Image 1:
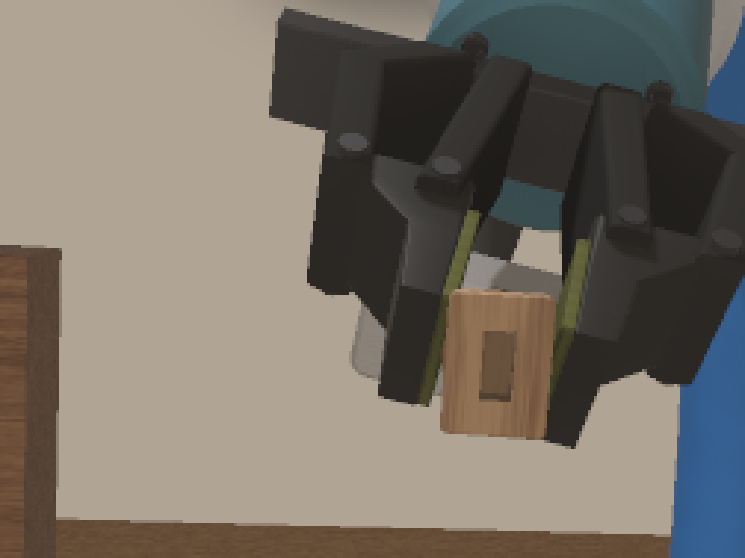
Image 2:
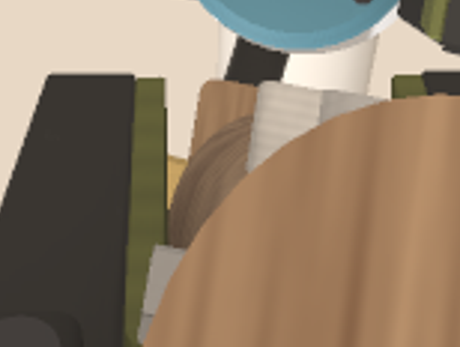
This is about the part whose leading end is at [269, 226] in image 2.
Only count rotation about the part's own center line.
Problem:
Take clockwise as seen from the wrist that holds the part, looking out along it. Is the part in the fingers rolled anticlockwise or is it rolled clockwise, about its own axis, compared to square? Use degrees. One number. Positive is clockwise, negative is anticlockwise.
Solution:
+11.0

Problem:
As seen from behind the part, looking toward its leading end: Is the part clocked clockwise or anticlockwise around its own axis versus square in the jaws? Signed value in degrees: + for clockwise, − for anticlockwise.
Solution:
+11.0

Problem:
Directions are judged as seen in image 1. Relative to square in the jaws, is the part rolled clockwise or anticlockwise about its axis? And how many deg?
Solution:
11.0 deg anticlockwise
